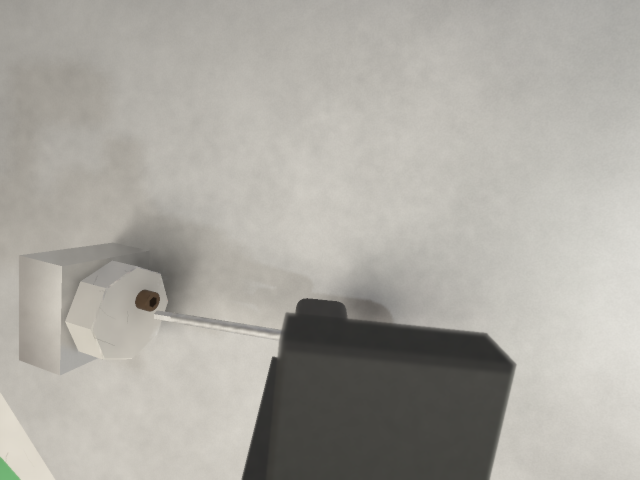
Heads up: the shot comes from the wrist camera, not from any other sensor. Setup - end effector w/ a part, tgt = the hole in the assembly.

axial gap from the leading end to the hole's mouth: 8.2 mm
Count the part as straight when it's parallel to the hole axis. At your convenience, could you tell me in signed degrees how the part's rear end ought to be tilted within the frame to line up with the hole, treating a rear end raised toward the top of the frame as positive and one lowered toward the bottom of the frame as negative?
-5°
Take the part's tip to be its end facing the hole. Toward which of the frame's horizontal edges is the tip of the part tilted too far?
Toward the bottom edge
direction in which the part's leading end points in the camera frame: [-0.95, -0.08, 0.31]
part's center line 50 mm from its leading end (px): (247, 329)
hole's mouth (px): (153, 302)
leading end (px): (156, 314)
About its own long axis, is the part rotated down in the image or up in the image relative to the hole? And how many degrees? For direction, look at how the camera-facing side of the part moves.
Unclear from this view: somewhere between 30 degrees up and 7 degrees down. A closer look or another angle would help.
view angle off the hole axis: 51 degrees
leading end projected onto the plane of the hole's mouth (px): (143, 311)
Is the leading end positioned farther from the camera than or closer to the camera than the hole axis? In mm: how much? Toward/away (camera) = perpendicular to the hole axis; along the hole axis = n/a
closer, 4.6 mm
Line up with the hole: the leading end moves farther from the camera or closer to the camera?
farther
